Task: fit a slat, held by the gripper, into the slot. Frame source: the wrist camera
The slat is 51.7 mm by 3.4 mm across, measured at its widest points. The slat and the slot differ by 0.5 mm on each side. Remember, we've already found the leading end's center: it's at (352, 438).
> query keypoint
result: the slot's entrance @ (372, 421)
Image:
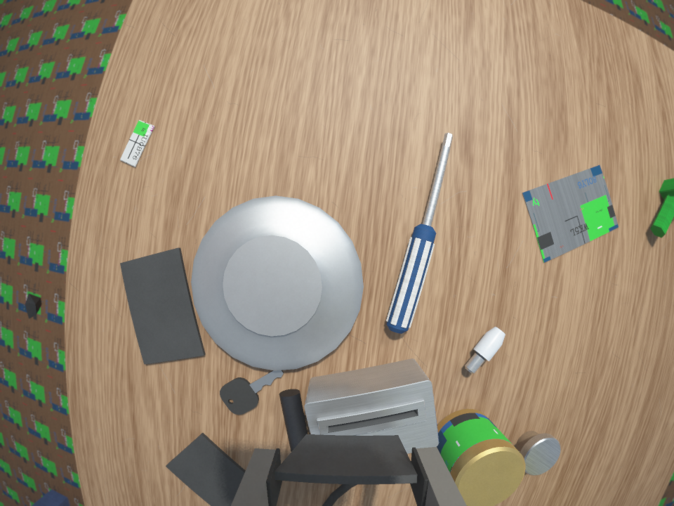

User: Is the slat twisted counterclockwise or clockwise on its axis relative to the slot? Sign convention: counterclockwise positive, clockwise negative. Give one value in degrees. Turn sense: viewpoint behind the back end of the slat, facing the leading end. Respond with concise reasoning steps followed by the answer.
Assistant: Across its leading end, its midline runs from (306, 436) to (398, 437)
Matched to the slot, that would run from (307, 444) to (397, 429)
So it's rolled about 11° clockwise
Final answer: -11
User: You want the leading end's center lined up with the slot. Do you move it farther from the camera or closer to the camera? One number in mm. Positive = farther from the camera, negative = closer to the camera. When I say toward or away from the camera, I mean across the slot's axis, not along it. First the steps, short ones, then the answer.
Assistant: Leading end at (352, 438), slot at (372, 421)
Gap along the axis ≈ 4.8 mm
Pushed straight in, it lands at (351, 434)
Its miss has a component of 9.3 px farther from the camera
Scale that way ≈ 1.49 px/mm
Offset = 9.3 / 1.49 = 6.2 mm
Final answer: -6.2
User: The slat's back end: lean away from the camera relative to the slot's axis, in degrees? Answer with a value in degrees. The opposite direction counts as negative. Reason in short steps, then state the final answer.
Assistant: If it were straight, the slat would be seen about 29° from end-on
It's seen about 12° from end-on
Its back end leans 29 - 12 = 17° closer to the camera, so its leading end points farther from the camera
Final answer: -17
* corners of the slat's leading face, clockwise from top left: (306, 434), (398, 435), (398, 440), (306, 439)
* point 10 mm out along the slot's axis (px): (374, 429)
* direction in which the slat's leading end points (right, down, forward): [0.07, 0.30, 0.95]
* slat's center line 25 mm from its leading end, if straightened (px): (354, 461)
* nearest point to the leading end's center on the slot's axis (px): (373, 425)
